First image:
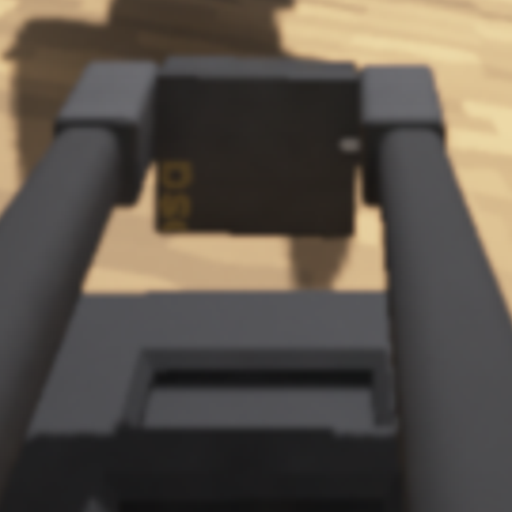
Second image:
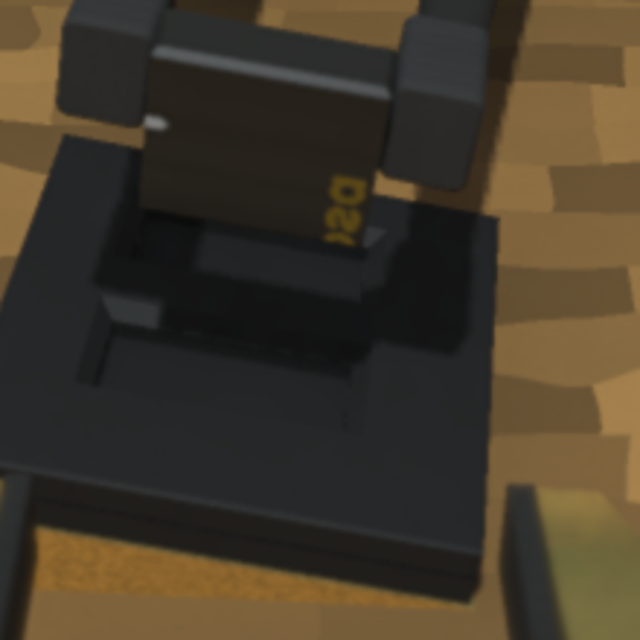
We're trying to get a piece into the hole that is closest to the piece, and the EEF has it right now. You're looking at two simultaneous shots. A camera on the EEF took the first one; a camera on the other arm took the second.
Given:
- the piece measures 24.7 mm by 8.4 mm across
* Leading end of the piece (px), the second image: (255, 208)
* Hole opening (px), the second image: (227, 363)
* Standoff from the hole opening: 21.8 mm
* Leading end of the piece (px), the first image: (256, 226)
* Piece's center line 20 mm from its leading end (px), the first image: (259, 69)
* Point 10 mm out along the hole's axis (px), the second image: (238, 295)
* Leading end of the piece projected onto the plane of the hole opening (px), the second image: (230, 363)
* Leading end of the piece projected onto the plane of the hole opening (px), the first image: (257, 386)
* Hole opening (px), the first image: (260, 385)

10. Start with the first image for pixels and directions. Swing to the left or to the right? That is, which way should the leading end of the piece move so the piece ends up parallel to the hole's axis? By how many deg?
Right, 1.4°
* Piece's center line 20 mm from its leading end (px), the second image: (276, 53)
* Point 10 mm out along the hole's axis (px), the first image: (259, 313)
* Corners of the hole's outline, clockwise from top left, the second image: (114, 307), (355, 353), (346, 421), (94, 374)

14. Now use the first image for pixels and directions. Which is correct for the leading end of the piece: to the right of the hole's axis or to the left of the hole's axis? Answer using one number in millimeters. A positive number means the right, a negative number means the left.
-0.3

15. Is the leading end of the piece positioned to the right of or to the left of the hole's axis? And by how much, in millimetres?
Left, 0.3 mm

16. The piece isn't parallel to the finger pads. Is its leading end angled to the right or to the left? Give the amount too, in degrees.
Left, 1.0°

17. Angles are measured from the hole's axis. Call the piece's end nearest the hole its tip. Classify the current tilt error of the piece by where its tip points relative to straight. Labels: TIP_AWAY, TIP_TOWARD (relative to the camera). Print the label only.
TIP_TOWARD

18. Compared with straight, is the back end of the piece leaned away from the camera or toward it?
Away from the camera
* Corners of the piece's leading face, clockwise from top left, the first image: (168, 215), (348, 219), (349, 238), (160, 234)
